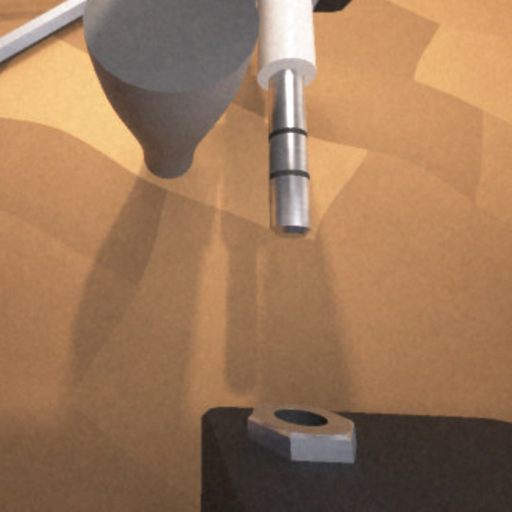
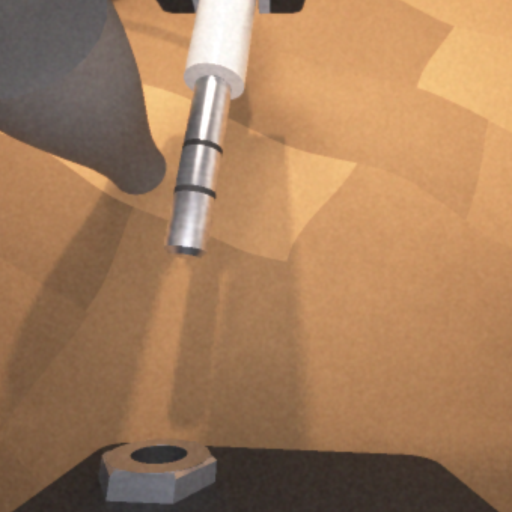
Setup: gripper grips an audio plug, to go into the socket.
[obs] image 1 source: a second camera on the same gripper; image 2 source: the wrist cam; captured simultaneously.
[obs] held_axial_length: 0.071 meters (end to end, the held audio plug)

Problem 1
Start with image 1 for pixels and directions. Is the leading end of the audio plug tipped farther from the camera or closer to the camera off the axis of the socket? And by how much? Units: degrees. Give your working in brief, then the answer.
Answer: Leading end at (290, 235)
30 mm back along its center line: (285, 76)
If it were straight, that would be at (276, 75)
The difference has a component of 1.9 px farther from the camera
At about 3.19 px/mm, that's 1.9 / 3.19 = 0.6 mm
Its tail end leans asin(0.6 / 30) = 1° that way, so its leading end points closer to the camera
Final answer: 1° closer
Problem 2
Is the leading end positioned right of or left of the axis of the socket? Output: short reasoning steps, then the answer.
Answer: Leading end at (290, 235), socket at (300, 417)
Gap along the axis ≈ 24.7 mm
Pushed straight in, it lands at (306, 420)
Its miss has a component of 6.2 px right
Scale that way ≈ 8.06 px/mm
Offset = 6.2 / 8.06 = 0.8 mm
Final answer: Right
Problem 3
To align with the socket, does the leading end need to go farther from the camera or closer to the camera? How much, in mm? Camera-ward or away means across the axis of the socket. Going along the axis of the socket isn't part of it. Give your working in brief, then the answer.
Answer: Image 1: leading end at (290, 235), socket at (300, 417)
Image 2: leading end at (184, 256), socket at (159, 454)
Let g be the gap along the axis, d the offset away from image 1's camera, and s the offset to the right in image 1
s ≈ 0.8 mm
In image 1 it looks 23.7 mm out along the axis: 0.97 g + 0.25 d = 23.7
In image 2 it looks 0.2 mm across the axis (right is positive): 0.55 d + 0.83 s = 0.2
Solving: g = 24.7 mm, d = -0.8 mm
Final answer: 0.8 mm farther
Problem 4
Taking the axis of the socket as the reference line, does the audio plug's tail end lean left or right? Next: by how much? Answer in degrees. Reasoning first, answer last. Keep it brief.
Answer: Leading end at (290, 235)
30 mm back along its center line: (285, 76)
If it were straight, that would be at (276, 75)
The difference has a component of 8.9 px right
At about 5.71 px/mm, that's 8.9 / 5.71 = 1.6 mm
Its tail end leans asin(1.6 / 30) = 3° that way, so its leading end points left
Final answer: 3° right
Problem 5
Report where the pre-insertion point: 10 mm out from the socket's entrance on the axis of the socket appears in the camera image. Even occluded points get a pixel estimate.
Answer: (293, 336)
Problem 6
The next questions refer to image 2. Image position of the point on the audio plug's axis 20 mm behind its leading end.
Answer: (205, 134)
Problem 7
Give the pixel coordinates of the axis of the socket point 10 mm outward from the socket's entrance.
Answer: (169, 366)
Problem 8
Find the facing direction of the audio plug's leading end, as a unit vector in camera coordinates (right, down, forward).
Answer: [-0.09, 0.94, -0.33]
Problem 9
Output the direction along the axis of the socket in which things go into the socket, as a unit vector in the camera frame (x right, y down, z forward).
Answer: [-0.04, 0.94, -0.33]
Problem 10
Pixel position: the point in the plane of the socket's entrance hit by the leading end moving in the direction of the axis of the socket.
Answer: (161, 457)
